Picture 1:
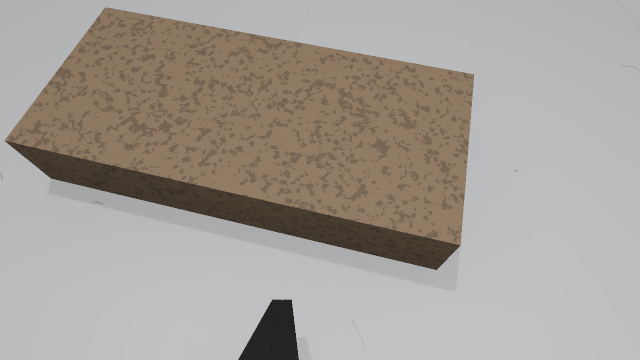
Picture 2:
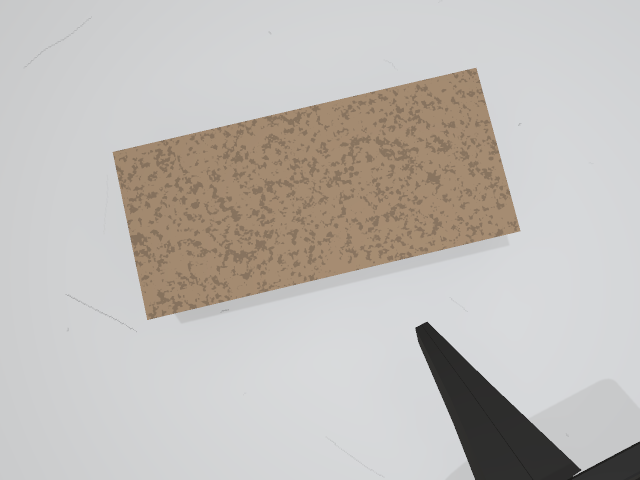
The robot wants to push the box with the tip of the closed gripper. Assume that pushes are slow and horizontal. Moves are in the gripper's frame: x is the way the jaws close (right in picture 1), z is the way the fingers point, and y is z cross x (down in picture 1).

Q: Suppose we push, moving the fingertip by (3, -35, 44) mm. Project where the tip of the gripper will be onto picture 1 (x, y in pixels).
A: (300, 150)

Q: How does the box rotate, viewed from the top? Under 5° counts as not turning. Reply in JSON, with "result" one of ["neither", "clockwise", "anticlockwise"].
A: {"result": "anticlockwise"}

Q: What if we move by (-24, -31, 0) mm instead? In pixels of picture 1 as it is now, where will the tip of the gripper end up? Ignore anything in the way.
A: (187, 220)
